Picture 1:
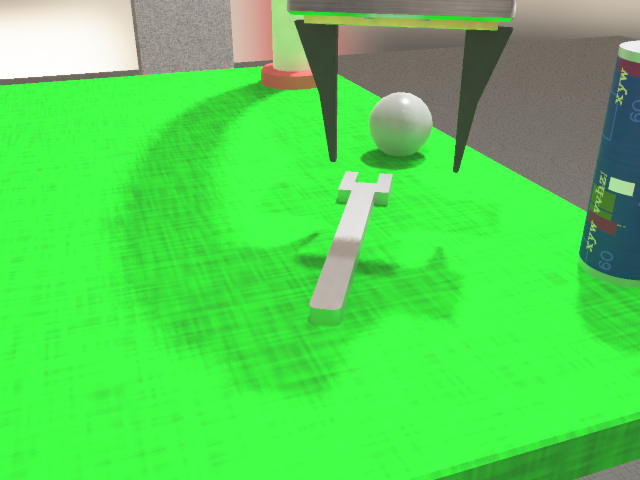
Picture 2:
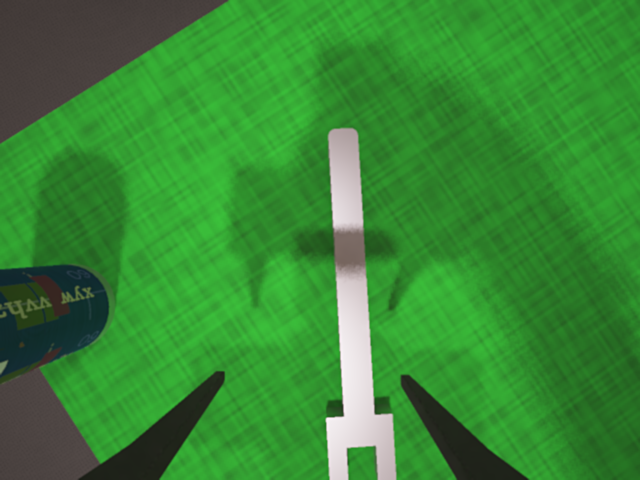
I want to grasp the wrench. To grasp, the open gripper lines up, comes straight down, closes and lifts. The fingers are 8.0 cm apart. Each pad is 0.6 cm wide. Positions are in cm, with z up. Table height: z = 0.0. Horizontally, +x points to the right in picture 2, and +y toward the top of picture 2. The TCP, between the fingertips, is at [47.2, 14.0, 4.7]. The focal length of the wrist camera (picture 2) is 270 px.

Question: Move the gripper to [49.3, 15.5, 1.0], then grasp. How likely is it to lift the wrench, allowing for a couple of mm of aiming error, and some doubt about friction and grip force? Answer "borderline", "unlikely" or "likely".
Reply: borderline
